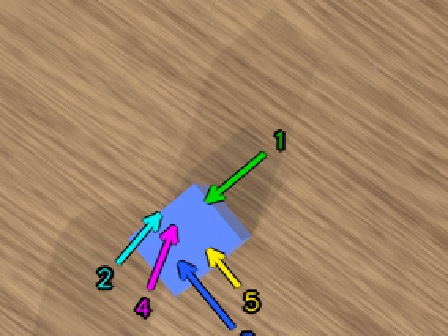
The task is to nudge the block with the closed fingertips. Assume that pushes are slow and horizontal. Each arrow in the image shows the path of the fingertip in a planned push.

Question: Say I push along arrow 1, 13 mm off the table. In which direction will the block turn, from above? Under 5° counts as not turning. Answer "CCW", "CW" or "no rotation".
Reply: CCW
